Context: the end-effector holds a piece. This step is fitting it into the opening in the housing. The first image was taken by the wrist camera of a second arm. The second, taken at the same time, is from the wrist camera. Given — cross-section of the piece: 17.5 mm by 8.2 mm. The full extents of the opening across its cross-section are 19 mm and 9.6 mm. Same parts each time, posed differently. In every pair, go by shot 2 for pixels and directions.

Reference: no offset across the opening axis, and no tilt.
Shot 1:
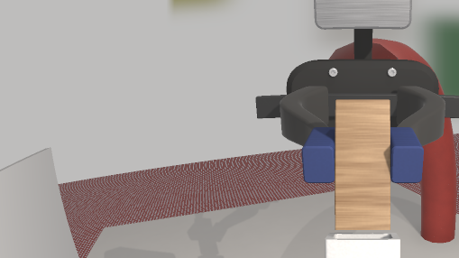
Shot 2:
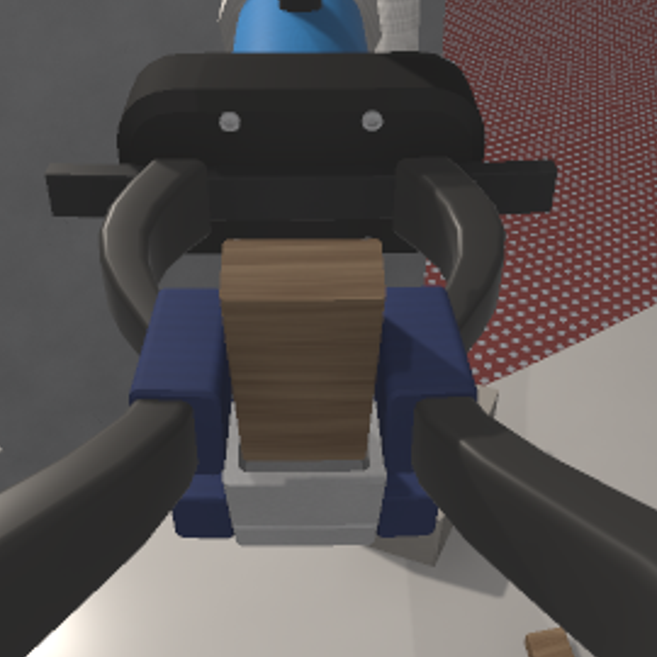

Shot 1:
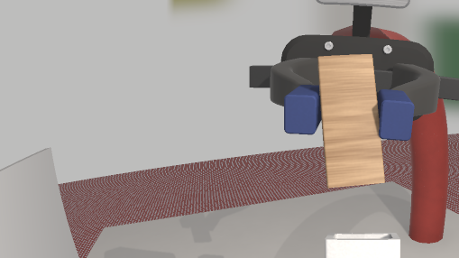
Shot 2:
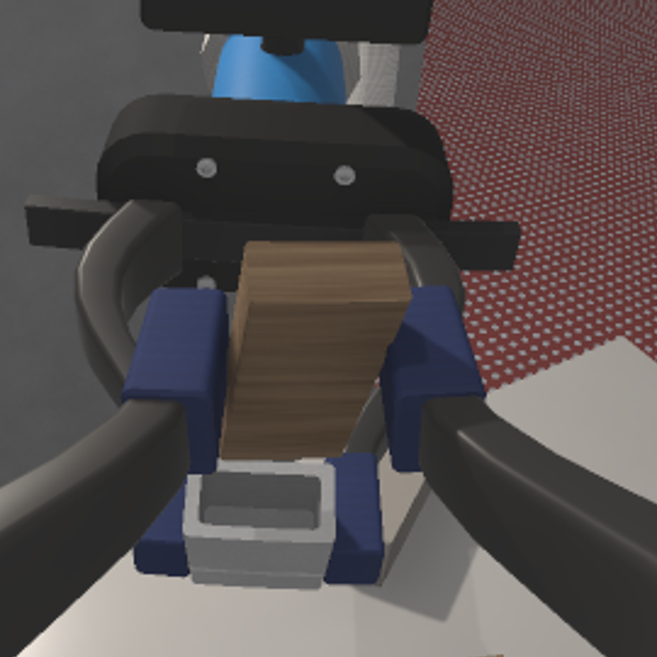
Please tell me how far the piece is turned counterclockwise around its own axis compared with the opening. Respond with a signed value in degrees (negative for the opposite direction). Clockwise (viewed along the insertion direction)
+7.3
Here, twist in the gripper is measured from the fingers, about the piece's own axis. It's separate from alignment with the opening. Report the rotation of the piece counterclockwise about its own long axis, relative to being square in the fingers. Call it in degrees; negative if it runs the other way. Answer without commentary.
+5.9
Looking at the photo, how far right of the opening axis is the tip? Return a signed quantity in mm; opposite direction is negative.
+2.2
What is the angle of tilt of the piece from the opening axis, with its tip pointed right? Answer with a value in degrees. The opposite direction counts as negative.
-5.2
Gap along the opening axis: 16.6 mm

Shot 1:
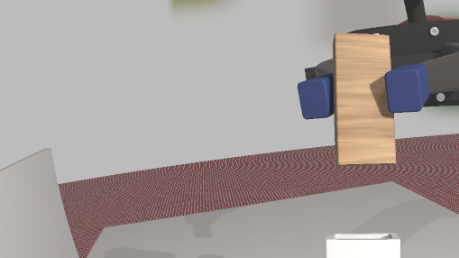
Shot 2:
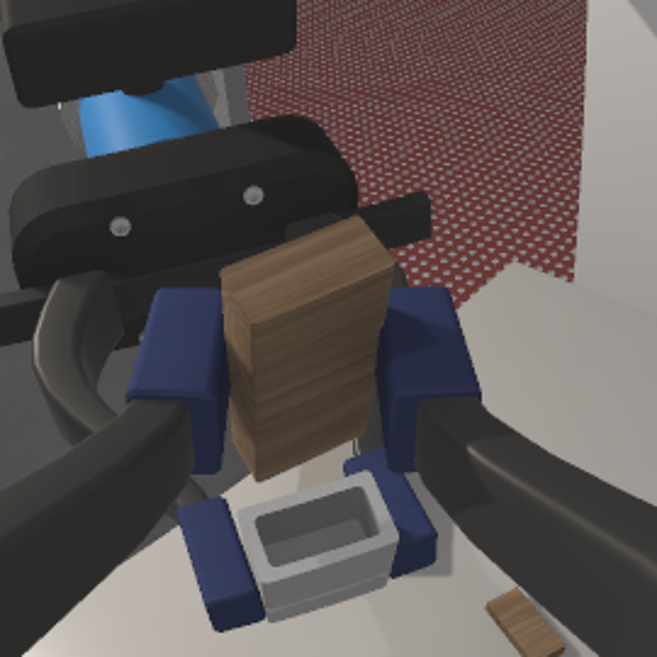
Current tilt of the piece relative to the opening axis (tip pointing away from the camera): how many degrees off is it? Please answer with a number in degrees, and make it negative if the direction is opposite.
-0.7
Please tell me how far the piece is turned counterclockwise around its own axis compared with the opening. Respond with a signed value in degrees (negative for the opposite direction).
+9.9
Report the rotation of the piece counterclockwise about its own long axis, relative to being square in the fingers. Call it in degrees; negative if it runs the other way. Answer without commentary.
+28.4
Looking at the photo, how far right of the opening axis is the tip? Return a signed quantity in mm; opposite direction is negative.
-2.9
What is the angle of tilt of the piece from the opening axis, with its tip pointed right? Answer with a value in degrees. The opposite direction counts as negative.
-2.0
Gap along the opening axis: 22.9 mm

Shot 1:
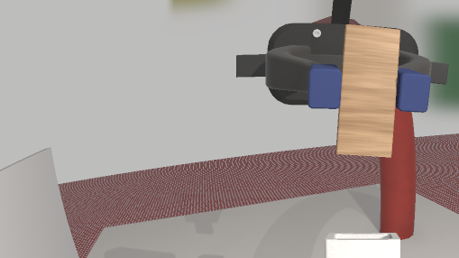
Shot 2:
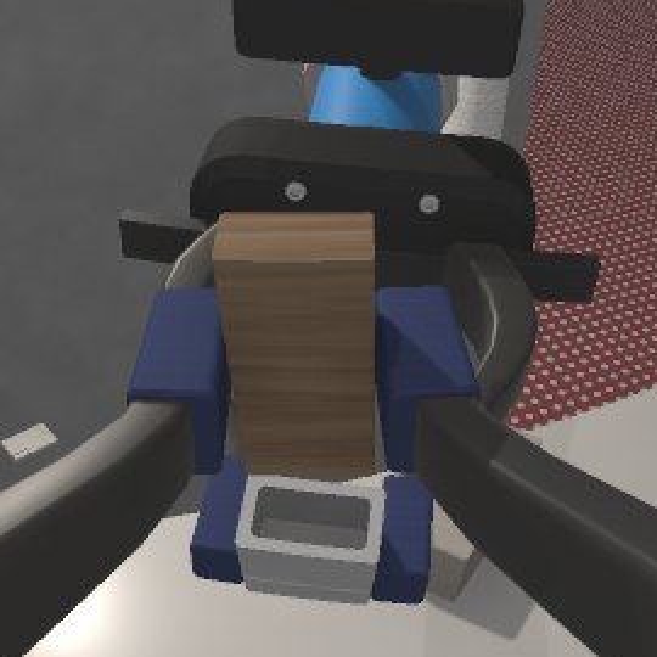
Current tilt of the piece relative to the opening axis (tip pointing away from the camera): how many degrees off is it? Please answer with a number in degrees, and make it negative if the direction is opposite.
-10.6
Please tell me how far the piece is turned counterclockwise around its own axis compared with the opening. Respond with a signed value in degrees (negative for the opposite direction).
+5.6
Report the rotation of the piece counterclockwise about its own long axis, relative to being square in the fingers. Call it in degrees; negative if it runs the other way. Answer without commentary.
-3.2
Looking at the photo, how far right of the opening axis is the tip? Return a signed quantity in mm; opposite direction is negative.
-0.1
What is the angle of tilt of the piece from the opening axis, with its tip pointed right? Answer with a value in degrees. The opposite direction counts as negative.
+2.8
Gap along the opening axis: 26.5 mm

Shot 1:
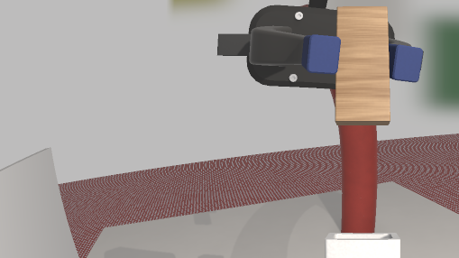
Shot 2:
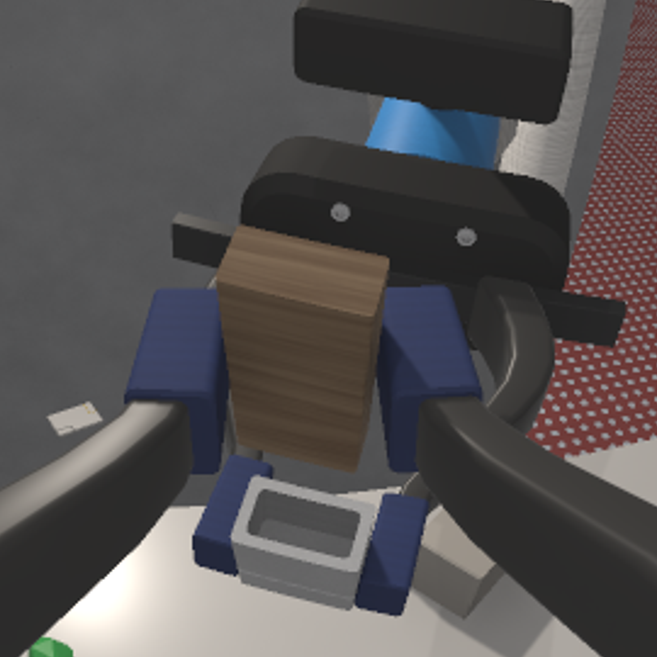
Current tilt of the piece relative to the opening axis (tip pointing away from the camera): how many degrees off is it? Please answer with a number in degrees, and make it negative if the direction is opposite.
0.0
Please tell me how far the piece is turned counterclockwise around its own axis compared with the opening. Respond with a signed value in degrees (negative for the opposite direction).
0.0
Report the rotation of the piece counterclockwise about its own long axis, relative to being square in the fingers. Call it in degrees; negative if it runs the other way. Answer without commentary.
-16.4
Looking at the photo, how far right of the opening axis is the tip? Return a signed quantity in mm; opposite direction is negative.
+0.1
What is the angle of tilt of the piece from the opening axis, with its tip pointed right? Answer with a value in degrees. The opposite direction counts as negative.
-0.2
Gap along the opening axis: 36.8 mm

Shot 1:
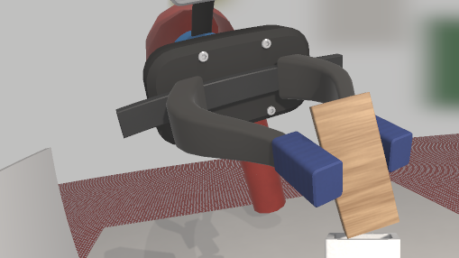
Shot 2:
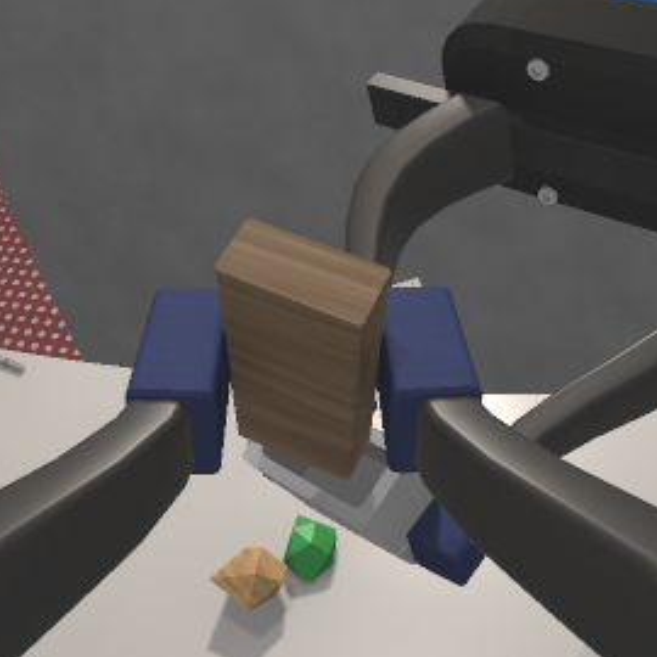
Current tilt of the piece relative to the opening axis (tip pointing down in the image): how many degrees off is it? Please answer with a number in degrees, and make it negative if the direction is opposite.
+5.0
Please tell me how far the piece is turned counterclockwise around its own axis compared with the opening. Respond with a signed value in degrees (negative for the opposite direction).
+11.1
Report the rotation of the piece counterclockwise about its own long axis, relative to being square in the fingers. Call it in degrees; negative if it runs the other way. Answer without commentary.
-26.0
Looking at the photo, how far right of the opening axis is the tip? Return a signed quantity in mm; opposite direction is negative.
-1.9
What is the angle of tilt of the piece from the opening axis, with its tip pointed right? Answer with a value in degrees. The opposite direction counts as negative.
-20.7
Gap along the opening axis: 3.5 mm
